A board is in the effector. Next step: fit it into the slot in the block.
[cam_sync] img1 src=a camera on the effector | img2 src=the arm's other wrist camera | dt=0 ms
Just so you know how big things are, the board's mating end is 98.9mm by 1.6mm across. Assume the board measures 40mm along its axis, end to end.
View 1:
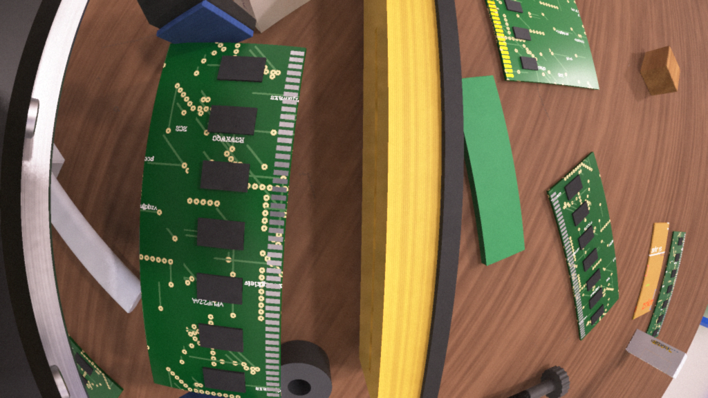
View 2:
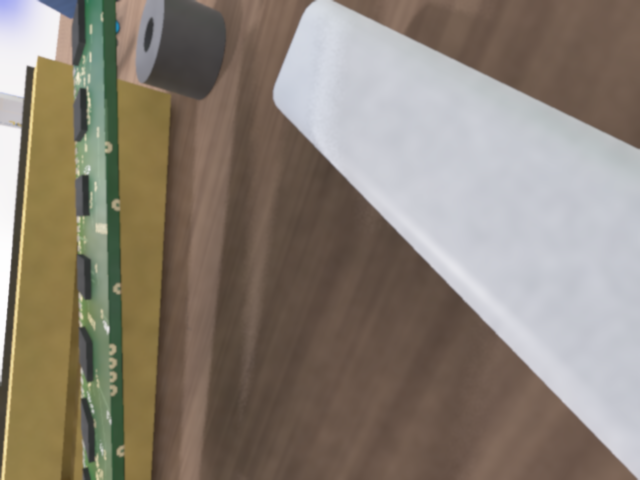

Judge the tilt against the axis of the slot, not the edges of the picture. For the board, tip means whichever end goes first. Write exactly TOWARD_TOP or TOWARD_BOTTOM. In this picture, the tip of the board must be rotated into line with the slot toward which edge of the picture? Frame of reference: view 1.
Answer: TOWARD_TOP
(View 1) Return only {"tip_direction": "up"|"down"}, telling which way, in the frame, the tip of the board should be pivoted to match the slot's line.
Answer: {"tip_direction": "up"}
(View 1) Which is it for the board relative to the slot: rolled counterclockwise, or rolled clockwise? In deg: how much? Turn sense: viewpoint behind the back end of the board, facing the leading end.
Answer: Counterclockwise, 5°
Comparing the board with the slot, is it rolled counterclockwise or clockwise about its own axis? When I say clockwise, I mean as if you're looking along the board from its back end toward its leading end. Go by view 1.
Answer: Counterclockwise
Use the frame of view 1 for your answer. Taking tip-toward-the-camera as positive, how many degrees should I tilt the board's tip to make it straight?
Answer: 3 degrees
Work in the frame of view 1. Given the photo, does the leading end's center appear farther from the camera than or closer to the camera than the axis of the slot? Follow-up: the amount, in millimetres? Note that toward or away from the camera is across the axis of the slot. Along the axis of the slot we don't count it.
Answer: Closer, 2.0 mm
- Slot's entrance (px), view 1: (374, 211)
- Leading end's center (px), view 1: (284, 236)
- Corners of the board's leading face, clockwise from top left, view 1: (305, 56), (280, 396), (280, 392), (305, 58)
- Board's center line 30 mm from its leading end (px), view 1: (171, 225)
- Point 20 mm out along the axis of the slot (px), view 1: (296, 212)
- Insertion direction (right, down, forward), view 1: [0.99, 0.00, 0.14]
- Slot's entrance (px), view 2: (80, 289)
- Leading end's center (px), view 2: (82, 268)
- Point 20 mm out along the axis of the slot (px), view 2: (94, 294)
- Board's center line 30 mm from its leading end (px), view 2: (104, 289)
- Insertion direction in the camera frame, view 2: [-0.63, 0.04, 0.77]
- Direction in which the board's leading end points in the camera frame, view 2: [-0.60, -0.04, 0.80]
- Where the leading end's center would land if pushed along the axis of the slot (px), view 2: (68, 267)
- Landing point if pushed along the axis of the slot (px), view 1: (376, 235)
